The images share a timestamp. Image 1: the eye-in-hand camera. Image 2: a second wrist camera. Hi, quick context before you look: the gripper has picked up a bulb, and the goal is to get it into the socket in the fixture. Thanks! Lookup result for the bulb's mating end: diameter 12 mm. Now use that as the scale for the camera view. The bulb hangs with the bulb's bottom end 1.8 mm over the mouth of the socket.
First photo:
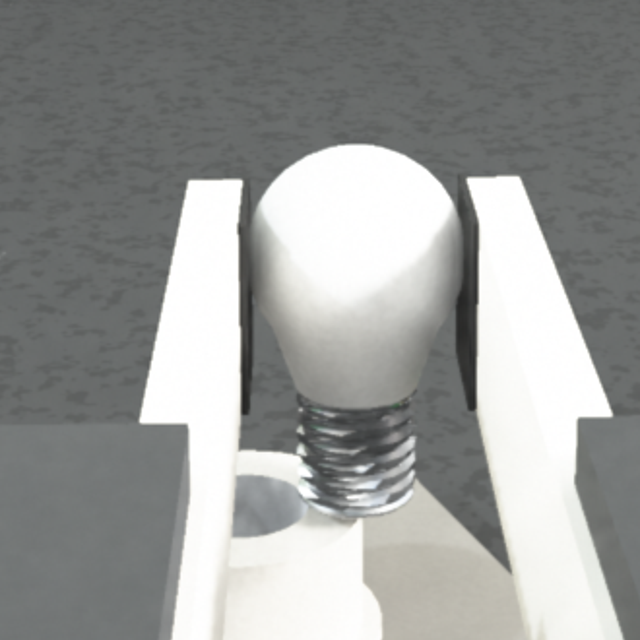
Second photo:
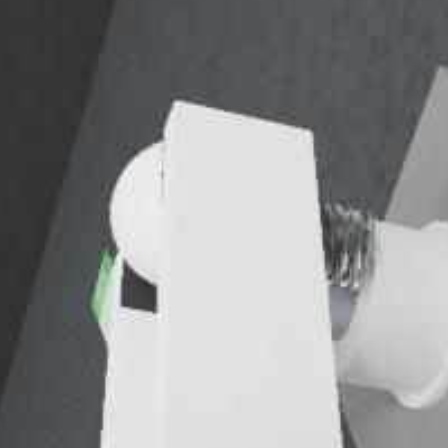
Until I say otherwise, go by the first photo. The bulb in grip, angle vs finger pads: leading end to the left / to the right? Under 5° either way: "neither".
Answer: neither

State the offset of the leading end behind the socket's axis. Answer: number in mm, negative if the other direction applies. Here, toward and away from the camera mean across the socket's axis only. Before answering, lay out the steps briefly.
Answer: The first photo: leading end at (356, 492), socket at (242, 505)
The second photo: leading end at (360, 250), socket at (342, 296)
Let g be the gap along the axis, d the offset away from the first photo's camera, and s the offset to the right in the first photo
s ≈ 11.5 mm
In the first photo it looks 0.8 mm out along the axis: 0.88 g + 0.47 d - 0.02 s = 0.8
In the second photo it looks -6.9 mm across the axis (down is positive): -0.73 d - 0.68 s = -6.9
Solving: g = 1.8 mm, d = -1.3 mm
Answer: -1.3

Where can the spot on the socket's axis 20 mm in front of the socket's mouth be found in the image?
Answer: (238, 320)

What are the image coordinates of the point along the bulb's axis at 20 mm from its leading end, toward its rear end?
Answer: (356, 306)

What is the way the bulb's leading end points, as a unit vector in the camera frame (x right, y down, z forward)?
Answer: [0.00, 0.96, 0.27]

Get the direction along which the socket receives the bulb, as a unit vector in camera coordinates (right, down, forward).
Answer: [0.00, 0.96, 0.27]

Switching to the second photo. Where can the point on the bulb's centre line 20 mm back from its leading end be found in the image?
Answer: (225, 221)

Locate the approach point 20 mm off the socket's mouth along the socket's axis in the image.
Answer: (213, 270)

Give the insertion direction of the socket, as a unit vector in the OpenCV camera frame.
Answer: [0.96, 0.22, 0.19]

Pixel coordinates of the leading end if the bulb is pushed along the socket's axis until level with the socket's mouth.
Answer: (372, 252)

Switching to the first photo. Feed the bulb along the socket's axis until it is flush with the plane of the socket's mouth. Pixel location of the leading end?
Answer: (356, 508)
